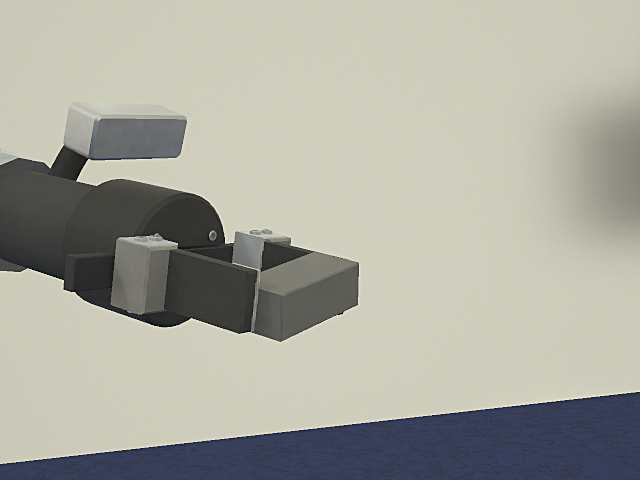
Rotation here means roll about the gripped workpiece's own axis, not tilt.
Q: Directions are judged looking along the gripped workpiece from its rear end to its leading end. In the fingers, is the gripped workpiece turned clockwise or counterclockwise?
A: Clockwise

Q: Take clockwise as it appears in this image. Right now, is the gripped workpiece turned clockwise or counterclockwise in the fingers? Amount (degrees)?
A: 10° counterclockwise
